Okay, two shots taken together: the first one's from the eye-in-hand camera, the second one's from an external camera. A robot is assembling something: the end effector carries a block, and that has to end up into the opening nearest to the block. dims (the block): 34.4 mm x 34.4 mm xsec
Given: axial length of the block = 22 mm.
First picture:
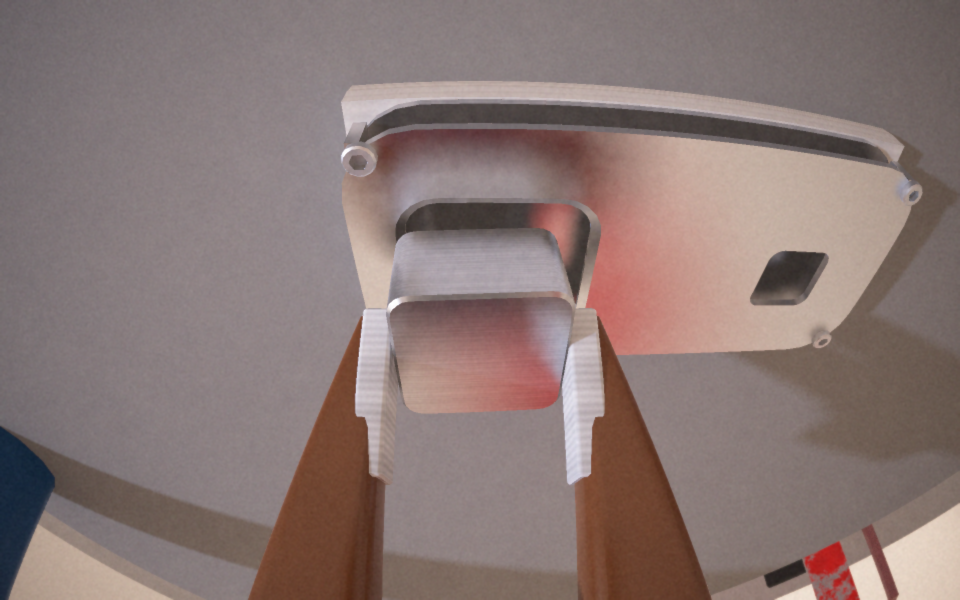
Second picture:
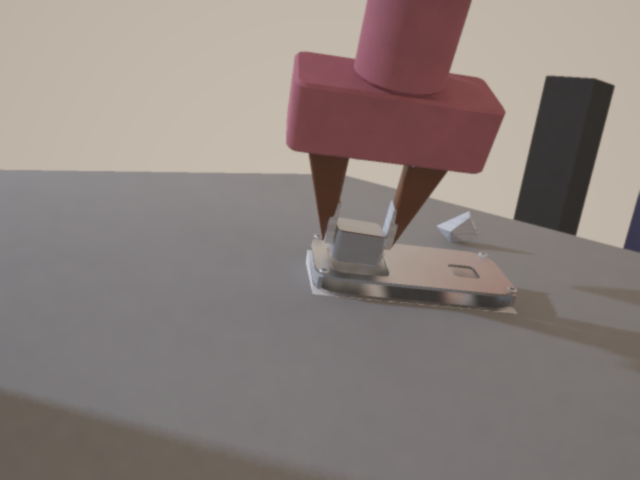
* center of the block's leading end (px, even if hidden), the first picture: [477, 291]
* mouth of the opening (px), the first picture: [497, 276]
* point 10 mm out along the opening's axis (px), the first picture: [498, 309]
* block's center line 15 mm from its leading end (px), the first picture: [480, 338]
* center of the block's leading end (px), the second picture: [353, 255]
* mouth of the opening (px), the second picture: [358, 260]
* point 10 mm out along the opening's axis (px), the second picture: [361, 247]
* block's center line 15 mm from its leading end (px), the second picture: [357, 235]
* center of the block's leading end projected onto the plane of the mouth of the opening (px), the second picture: [352, 260]
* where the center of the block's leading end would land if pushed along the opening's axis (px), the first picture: [477, 279]
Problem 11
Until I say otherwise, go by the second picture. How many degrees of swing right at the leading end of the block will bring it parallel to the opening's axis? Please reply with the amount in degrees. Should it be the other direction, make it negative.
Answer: +1
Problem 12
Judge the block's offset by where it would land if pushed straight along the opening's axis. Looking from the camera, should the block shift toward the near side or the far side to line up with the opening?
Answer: Far side
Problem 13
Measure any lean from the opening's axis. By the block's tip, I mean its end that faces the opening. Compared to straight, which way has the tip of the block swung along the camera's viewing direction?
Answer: Toward the camera
